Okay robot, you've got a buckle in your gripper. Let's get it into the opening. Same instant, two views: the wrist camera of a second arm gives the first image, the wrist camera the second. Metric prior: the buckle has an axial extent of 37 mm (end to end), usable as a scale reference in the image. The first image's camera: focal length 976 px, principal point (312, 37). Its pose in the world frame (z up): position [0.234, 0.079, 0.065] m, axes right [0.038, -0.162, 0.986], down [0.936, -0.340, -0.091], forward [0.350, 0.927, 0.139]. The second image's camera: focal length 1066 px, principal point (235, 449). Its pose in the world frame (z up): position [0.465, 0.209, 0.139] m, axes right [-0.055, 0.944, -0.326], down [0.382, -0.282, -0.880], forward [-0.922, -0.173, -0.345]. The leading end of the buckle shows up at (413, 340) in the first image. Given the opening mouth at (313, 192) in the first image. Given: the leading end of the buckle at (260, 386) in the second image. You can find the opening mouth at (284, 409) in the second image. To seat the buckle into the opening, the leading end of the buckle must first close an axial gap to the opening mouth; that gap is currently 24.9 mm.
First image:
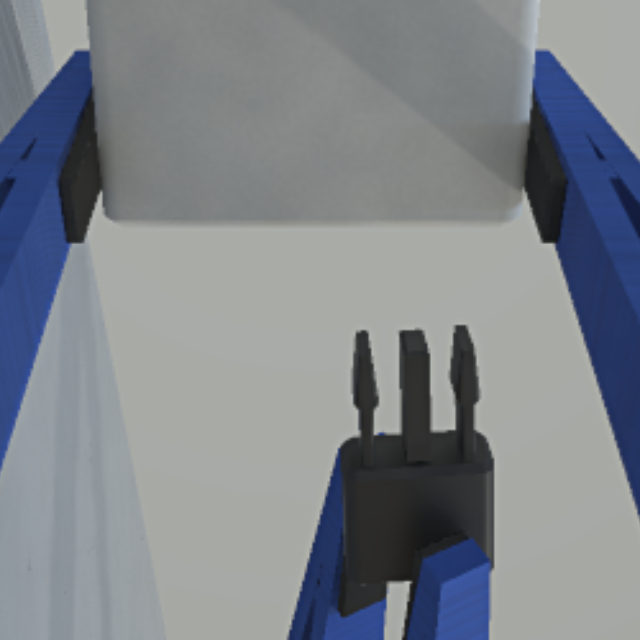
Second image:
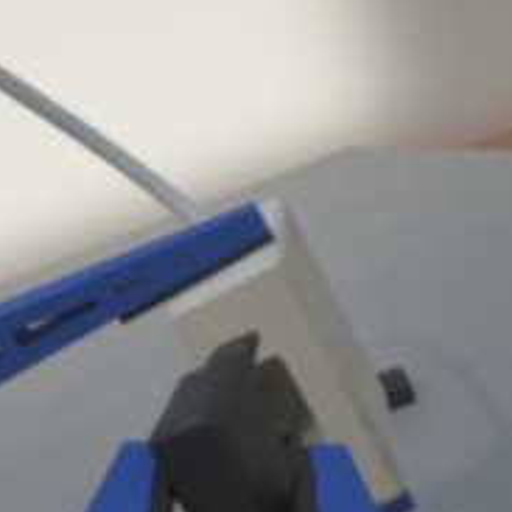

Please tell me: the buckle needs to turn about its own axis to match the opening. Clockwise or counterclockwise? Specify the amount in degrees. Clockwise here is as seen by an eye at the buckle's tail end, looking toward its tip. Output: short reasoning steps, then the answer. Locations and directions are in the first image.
Across its tip, its midline runs from (357, 343) to (470, 336)
Matched to the opening, that would run from (356, 342) to (471, 338)
So it's rolled about 2° clockwise
Answer: 2° counterclockwise

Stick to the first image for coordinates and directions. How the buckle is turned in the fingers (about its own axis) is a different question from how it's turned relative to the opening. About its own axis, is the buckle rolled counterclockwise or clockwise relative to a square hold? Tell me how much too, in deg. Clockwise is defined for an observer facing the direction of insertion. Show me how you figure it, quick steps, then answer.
Across its tip, its midline runs from (357, 343) to (470, 336)
Square in the fingers, that would run from (365, 358) to (459, 323)
So it's rolled about 27° counterclockwise
Answer: 27° counterclockwise

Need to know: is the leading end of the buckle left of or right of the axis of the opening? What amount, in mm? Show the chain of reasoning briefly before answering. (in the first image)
Tip at (413, 340), opening at (313, 192)
Gap along the axis ≈ 24.9 mm
Pushed straight in, it lands at (420, 180)
Its miss has a component of 107.0 px right
Scale that way ≈ 7.82 px/mm
Offset = 107.0 / 7.82 = 13.7 mm
Answer: 13.7 mm right

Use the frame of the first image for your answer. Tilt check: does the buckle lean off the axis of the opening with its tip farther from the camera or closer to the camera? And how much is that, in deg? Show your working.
Tip at (413, 340)
30 mm back along its center line: (417, 522)
If it were straight, that would be at (406, 507)
The difference has a component of 14.6 px closer to the camera
At about 5.44 px/mm, that's 14.6 / 5.44 = 2.7 mm
Its tail end leans asin(2.7 / 30) = 5° that way, so its tip points farther from the camera
Answer: 5° farther

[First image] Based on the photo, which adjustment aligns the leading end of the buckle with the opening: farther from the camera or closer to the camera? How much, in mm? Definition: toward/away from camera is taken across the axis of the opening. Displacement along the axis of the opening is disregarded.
4.1 mm closer

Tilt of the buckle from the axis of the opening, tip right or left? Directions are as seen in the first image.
left

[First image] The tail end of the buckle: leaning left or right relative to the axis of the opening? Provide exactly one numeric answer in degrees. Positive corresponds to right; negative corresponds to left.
3
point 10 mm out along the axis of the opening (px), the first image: (313, 260)
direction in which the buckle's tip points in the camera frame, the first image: [-0.04, -0.97, -0.26]
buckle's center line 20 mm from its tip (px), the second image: (240, 443)
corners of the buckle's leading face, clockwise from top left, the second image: (216, 346), (255, 329), (303, 425), (263, 440)
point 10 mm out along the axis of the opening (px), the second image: (284, 432)
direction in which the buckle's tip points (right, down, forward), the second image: [0.14, -0.42, 0.90]
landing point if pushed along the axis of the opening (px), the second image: (263, 331)
